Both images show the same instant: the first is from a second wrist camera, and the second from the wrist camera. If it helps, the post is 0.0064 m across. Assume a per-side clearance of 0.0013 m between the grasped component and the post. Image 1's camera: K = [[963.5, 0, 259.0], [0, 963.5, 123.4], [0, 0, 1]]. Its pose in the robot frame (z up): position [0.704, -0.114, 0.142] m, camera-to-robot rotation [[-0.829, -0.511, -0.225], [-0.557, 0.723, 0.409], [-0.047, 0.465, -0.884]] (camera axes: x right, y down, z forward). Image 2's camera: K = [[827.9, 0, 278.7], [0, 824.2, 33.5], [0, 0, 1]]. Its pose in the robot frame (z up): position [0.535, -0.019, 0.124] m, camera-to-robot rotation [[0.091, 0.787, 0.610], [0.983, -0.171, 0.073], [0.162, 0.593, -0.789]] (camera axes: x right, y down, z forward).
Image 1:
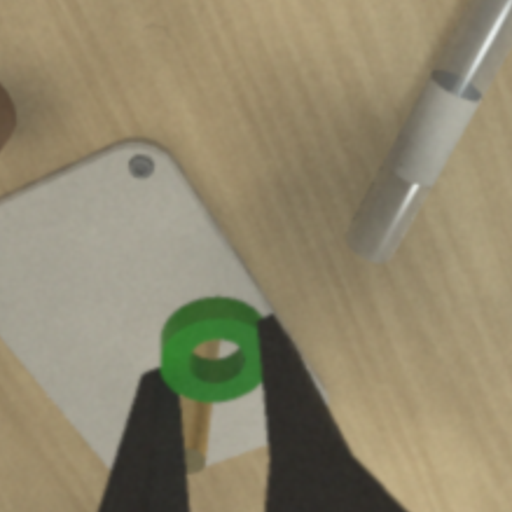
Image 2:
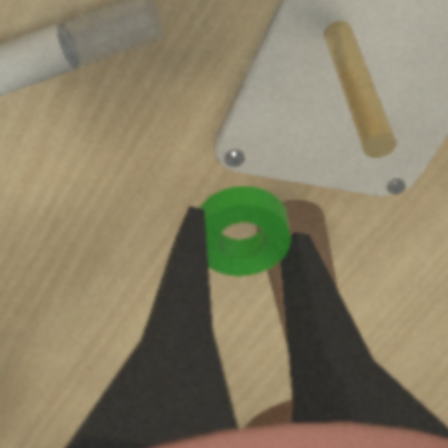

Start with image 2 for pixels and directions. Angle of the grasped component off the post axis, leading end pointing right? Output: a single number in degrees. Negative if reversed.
2
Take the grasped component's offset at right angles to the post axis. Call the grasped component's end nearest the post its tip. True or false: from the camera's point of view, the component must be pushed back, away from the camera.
False
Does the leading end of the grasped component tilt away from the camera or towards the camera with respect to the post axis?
away
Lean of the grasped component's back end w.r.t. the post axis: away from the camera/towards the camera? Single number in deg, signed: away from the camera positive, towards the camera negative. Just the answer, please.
-8
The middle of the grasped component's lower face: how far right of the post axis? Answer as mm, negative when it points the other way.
-28.5
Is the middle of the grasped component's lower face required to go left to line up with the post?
no
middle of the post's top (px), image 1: [187, 461]
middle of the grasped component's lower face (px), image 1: [214, 337]
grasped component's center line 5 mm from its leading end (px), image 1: [216, 359]
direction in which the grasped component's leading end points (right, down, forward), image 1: [-0.10, -0.49, 0.87]
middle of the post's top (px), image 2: [379, 145]
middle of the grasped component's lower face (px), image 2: [241, 220]
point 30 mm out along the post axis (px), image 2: [429, 280]
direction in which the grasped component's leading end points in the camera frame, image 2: [-0.10, -0.49, 0.87]
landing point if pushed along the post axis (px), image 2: [240, 215]
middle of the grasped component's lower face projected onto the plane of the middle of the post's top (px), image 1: [215, 332]
